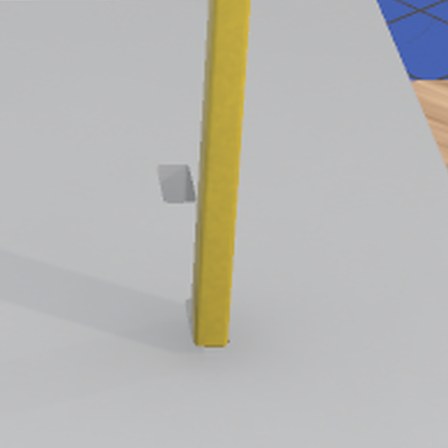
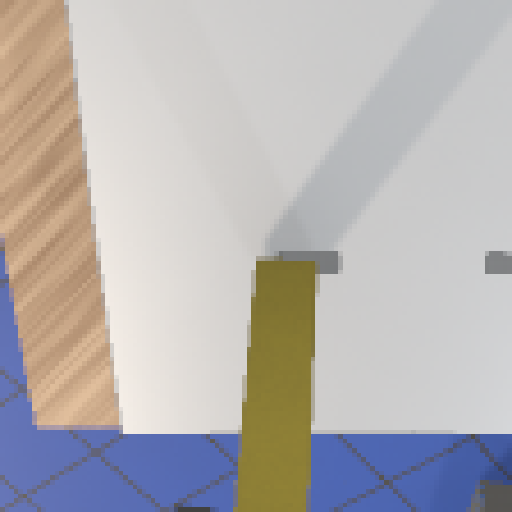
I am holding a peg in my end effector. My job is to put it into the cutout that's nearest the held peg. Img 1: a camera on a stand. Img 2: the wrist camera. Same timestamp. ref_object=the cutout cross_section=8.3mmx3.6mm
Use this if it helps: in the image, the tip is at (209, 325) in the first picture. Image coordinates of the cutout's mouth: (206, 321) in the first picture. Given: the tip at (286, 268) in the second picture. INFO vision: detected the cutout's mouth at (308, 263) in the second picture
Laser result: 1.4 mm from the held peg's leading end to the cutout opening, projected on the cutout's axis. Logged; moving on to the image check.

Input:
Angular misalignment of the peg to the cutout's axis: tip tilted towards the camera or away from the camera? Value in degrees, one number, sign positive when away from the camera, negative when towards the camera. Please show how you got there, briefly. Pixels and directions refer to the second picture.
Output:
If it were straight, the peg would be seen about 36° from end-on
It's seen about 36° from end-on
Its back end leans 36 - 36 = 0°
So: 0
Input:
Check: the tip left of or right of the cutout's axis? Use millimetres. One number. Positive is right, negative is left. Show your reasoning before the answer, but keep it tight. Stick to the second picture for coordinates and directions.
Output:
Tip at (286, 268), cutout at (308, 263)
Gap along the axis ≈ 1.4 mm
Pushed straight in, it lands at (286, 262)
Its miss has a component of 21.6 px left
Scale that way ≈ 7.71 px/mm
Offset = 21.6 / 7.71 = 2.8 mm
So: -2.8
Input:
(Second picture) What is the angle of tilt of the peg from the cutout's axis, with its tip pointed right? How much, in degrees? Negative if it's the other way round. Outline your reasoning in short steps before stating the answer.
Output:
Tip at (286, 268)
30 mm back along its center line: (276, 422)
If it were straight, that would be at (276, 422)
The difference has a component of 0.0 px right
At about 8.73 px/mm, that's 0.0 / 8.73 = 0.0 mm
Its back end leans asin(0.0 / 30) = 0° that way
So: 0
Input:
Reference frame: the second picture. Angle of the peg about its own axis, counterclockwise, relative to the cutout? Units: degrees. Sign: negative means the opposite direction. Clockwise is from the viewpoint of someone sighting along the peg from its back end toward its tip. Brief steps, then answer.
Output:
Across its tip, its midline runs from (255, 266) to (317, 270)
Matched to the cutout, that would run from (255, 268) to (317, 268)
So it's rolled about 5° clockwise
So: -5
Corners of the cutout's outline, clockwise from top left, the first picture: (183, 298), (219, 297), (230, 344), (193, 345)
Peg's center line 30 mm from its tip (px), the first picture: (226, 47)
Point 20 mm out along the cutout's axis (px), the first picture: (217, 143)
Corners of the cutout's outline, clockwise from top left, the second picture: (275, 252), (340, 252), (340, 274), (276, 274)
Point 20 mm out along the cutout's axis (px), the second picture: (303, 360)
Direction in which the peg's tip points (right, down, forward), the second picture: [0.03, -0.70, 0.71]
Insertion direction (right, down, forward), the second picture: [0.03, -0.70, 0.71]
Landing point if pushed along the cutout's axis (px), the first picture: (208, 337)
